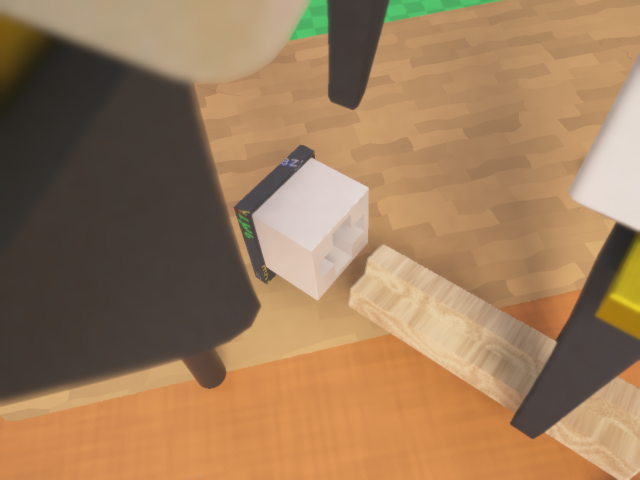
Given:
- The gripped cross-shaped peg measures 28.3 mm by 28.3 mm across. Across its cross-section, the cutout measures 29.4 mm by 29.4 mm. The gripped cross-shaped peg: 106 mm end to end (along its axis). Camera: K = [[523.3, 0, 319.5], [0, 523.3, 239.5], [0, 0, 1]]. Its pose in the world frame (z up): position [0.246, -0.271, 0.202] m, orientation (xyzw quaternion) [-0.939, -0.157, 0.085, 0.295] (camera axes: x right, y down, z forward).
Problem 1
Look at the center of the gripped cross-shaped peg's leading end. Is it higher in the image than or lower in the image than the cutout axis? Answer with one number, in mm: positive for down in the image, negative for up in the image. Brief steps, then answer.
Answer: Tip at (368, 275), cutout at (342, 246)
Gap along the axis ≈ 13.9 mm
Pushed straight in, it lands at (340, 258)
Its miss has a component of 11.4 px down in the image
Scale that way ≈ 2.48 px/mm
Offset = 11.4 / 2.48 = 4.6 mm
=> 4.6

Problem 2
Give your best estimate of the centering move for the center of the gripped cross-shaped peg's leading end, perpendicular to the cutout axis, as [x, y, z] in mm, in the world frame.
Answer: [0.6, 1.8, 6.4]

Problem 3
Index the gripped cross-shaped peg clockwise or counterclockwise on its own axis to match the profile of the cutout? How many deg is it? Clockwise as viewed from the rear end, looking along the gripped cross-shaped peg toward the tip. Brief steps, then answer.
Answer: Across its tip, its midline runs from (349, 294) to (386, 257)
Matched to the cutout, that would run from (349, 298) to (387, 253)
So it's rolled about 13° clockwise
=> 13° counterclockwise

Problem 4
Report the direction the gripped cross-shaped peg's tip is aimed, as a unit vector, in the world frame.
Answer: [-0.95, 0.30, 0.00]

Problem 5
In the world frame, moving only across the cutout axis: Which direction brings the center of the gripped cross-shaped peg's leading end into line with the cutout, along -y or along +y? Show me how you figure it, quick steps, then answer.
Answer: Move down in the image ≈ -4.6 mm, along [-0.27, -0.84, -0.46]
Move farther from the camera ≈ -4.8 mm, along [0.14, 0.44, -0.89]
y: -4.6 × -0.84 + -4.8 × 0.44 = 1.8 mm
=> +y

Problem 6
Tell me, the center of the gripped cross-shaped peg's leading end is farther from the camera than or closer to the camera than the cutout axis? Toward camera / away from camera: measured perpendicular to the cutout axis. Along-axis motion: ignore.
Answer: farther

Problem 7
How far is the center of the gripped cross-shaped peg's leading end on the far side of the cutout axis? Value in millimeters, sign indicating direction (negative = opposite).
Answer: 4.8
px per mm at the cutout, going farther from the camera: 0.9
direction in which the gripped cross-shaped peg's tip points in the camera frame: [-0.79, -0.47, 0.40]
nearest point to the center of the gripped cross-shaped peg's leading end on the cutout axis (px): (371, 263)
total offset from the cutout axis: 6.6 mm
